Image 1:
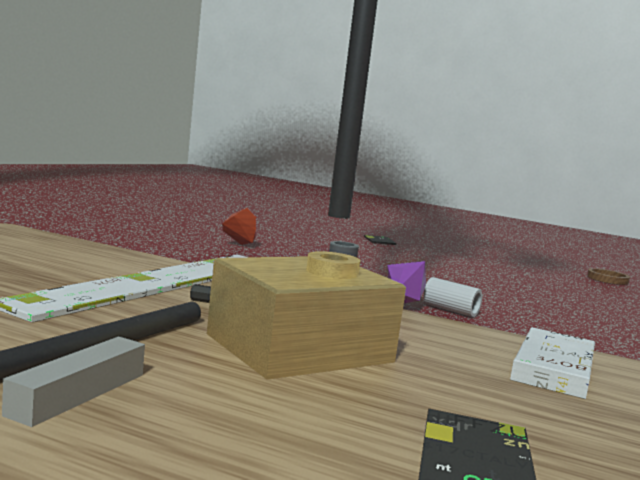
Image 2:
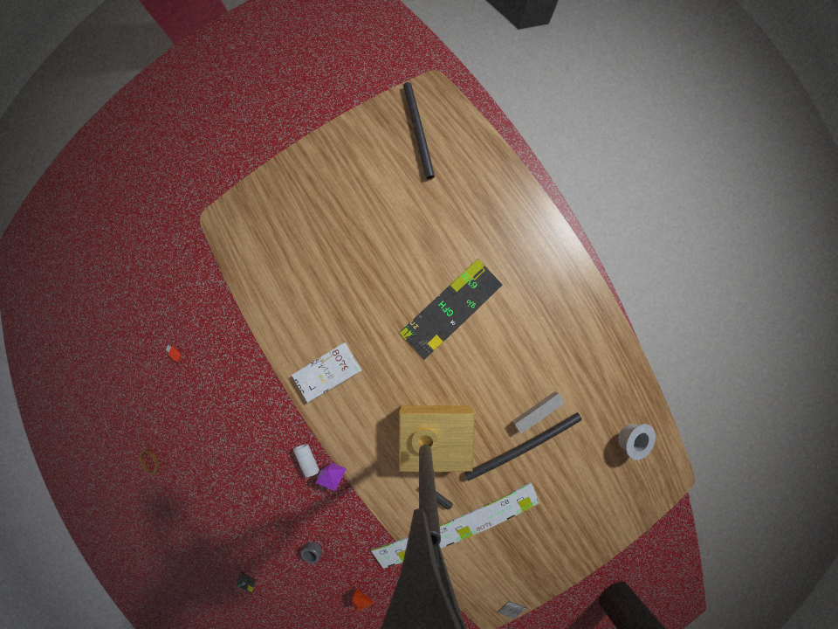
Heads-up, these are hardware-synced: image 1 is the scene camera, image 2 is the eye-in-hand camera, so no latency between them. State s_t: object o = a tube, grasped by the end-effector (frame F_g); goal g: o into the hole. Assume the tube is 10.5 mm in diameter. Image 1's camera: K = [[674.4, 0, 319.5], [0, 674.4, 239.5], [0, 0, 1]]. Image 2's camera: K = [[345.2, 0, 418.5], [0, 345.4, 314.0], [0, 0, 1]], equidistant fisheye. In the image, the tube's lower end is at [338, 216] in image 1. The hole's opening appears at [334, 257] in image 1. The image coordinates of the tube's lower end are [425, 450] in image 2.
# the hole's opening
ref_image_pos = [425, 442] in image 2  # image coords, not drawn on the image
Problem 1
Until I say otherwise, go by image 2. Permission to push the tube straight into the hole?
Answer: Yes. It's lined up and straight, so slide it straight in.
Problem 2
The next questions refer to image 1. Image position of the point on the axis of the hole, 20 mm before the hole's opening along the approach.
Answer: [339, 215]
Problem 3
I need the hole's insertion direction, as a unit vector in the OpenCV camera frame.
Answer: [-0.12, 0.98, 0.17]
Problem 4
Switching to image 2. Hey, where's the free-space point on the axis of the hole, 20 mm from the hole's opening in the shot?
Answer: [425, 449]
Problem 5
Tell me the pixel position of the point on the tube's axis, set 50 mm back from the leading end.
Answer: [426, 472]
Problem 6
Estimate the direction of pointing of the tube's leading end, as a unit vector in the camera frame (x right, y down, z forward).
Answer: [0.00, 0.06, 1.00]
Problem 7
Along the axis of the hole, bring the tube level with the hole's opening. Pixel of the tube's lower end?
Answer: [425, 443]
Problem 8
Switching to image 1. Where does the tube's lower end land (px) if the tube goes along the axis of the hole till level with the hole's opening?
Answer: [333, 256]
